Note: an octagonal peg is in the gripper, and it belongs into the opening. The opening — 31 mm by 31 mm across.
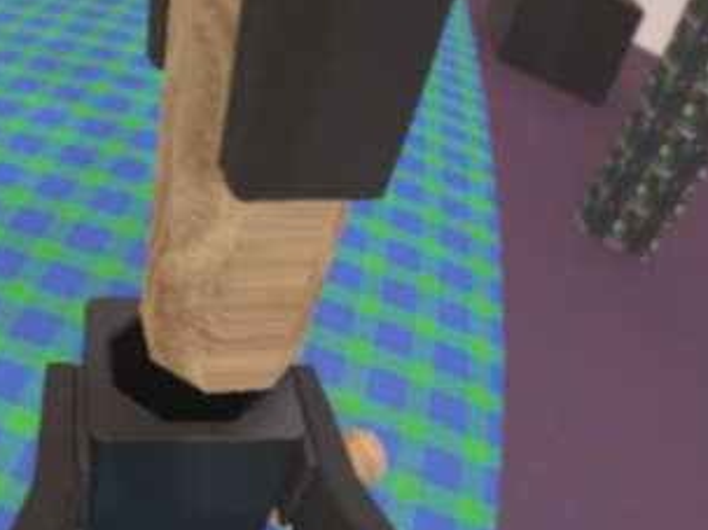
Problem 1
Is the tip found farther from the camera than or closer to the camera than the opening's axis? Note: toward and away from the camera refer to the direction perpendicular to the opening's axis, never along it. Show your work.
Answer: Tip at (220, 335), opening at (189, 359)
Gap along the axis ≈ 3.7 mm
Pushed straight in, it lands at (217, 348)
Its miss has a component of 16.4 px farther from the camera
Scale that way ≈ 3.33 px/mm
Offset = 16.4 / 3.33 = 4.9 mm
So: Farther
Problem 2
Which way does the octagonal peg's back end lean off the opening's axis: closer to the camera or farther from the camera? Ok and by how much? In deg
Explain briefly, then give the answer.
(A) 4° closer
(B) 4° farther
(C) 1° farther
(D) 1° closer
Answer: Tip at (220, 335)
30 mm back along its center line: (247, 212)
If it were straight, that would be at (245, 205)
The difference has a component of 6.2 px closer to the camera
At about 2.85 px/mm, that's 6.2 / 2.85 = 2.2 mm
Its back end leans asin(2.2 / 30) = 4° that way, so its tip points farther from the camera
So: A
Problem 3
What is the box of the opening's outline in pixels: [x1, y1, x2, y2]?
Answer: [110, 309, 268, 418]
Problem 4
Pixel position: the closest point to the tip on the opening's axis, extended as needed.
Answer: (191, 346)
